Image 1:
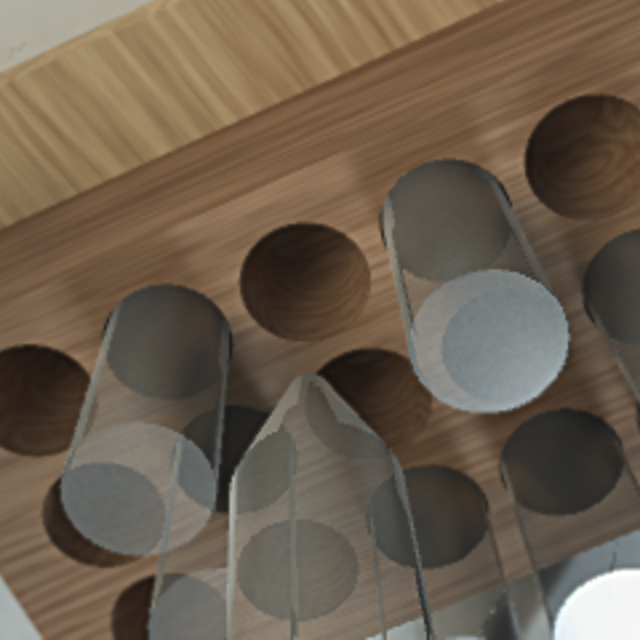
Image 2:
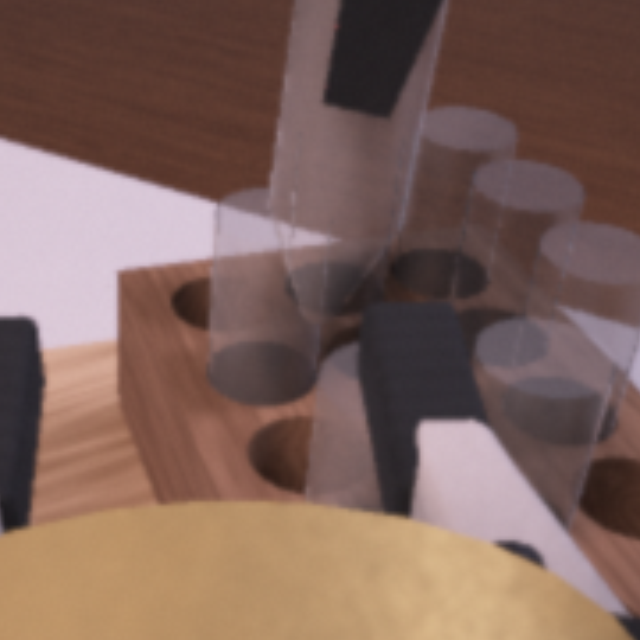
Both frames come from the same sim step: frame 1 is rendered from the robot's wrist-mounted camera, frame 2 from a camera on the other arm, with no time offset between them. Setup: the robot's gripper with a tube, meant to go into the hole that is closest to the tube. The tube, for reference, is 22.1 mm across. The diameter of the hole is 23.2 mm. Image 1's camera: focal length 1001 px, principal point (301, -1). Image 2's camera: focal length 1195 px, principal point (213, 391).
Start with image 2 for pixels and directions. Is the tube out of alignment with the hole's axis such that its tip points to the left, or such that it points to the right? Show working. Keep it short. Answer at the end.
Tip at (318, 315)
30 mm back along its center line: (344, 155)
If it were straight, that would be at (335, 157)
The difference has a component of 9.5 px to the right
At about 6.32 px/mm, that's 9.5 / 6.32 = 1.5 mm
Its back end leans asin(1.5 / 30) = 3° that way, so its tip points to the left
Answer: Left
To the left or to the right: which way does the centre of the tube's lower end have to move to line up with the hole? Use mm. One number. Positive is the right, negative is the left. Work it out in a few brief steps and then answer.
Tip at (318, 315), hole at (308, 454)
Gap along the axis ≈ 31.6 mm
Pushed straight in, it lands at (303, 454)
Its miss has a component of 4.6 px to the left
Scale that way ≈ 5.29 px/mm
Offset = 4.6 / 5.29 = 0.9 mm
Answer: 0.9
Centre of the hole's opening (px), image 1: (305, 283)
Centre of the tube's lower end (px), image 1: (308, 389)
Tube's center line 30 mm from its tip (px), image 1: (323, 560)
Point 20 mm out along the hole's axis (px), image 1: (308, 348)
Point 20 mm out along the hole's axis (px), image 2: (317, 369)
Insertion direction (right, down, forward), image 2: [-0.04, 0.80, 0.60]
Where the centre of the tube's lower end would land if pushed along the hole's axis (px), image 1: (304, 278)
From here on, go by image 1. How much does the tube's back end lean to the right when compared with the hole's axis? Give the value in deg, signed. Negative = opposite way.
2
